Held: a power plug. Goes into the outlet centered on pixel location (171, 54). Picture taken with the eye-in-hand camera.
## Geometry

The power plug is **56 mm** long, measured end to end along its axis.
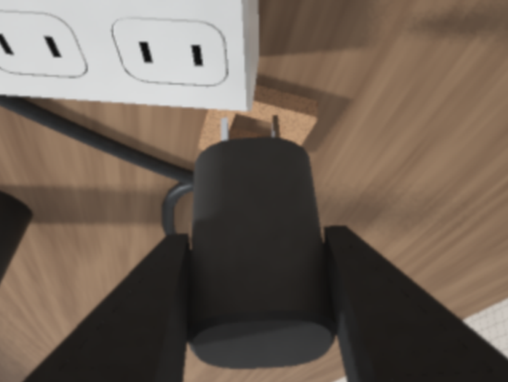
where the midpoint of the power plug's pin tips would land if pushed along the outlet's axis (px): [253, 101]
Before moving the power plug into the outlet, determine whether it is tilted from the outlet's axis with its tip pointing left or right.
left
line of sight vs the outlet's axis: 47°
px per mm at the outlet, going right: 4.2
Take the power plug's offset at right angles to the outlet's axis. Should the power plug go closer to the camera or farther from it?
Closer
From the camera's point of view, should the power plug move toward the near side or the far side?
Toward the near side.
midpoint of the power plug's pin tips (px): [250, 124]
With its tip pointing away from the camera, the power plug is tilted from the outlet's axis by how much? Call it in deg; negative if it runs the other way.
9
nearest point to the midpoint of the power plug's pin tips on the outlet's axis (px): [164, 77]
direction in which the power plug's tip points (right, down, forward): [-0.03, -0.75, 0.66]
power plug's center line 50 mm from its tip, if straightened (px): [223, 322]
